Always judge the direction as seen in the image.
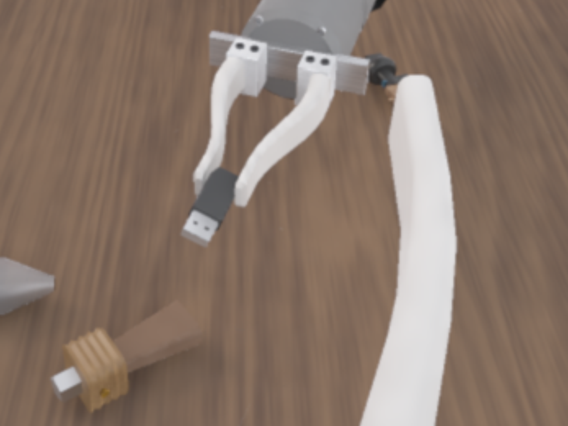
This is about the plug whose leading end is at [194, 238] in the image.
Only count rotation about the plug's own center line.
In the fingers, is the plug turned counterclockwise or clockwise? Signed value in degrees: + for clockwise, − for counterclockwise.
19
